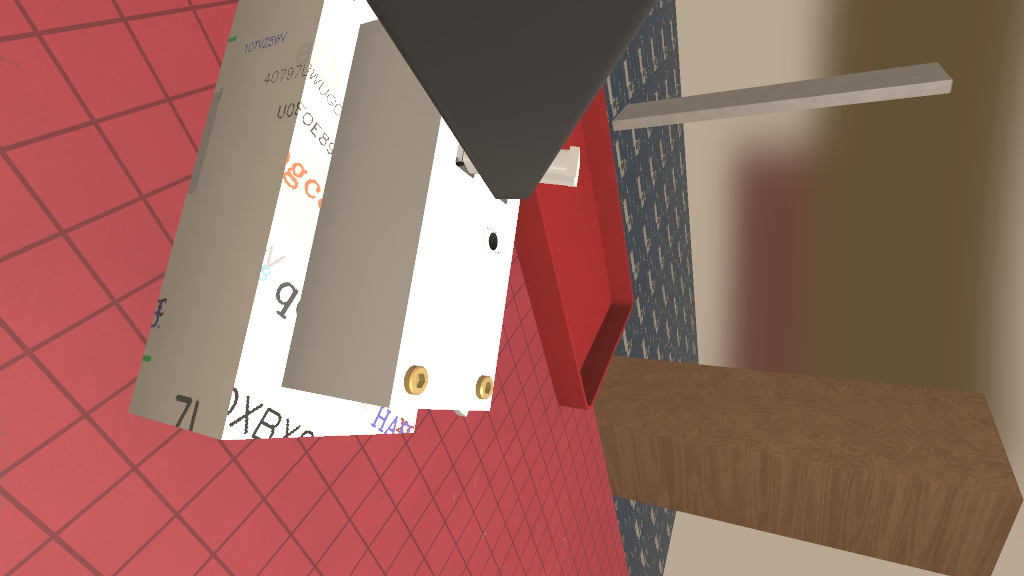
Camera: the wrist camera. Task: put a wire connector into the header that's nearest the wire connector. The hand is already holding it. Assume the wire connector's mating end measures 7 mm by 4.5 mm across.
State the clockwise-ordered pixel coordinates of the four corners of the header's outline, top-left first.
[458, 141], [477, 157], [474, 179], [454, 164]

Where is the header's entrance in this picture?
[466, 160]

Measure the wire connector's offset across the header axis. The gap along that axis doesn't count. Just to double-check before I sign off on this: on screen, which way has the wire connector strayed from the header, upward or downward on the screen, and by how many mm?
Upward, 0.8 mm

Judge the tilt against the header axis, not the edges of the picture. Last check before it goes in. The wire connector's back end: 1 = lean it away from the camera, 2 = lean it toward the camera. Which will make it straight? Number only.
2

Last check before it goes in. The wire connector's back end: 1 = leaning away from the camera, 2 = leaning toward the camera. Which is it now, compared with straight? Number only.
1

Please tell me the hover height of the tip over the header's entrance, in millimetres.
1.3 mm

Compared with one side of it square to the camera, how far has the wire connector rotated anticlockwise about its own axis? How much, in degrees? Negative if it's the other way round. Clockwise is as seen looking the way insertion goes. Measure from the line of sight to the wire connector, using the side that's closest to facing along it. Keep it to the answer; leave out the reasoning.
-24.6

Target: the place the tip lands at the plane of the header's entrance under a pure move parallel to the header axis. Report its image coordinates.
[461, 157]

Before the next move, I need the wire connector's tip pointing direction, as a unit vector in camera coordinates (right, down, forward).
[-0.98, -0.13, 0.15]

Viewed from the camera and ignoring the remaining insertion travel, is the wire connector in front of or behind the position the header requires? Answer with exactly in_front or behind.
in_front

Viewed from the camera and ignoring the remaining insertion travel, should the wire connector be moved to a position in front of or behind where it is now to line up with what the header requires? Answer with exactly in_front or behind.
behind

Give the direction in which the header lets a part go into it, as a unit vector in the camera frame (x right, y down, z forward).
[-0.88, -0.04, 0.48]

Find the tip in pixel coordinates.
[466, 157]

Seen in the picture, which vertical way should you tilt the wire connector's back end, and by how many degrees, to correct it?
Up, 10.5°

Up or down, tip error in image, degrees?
Up 10.5°
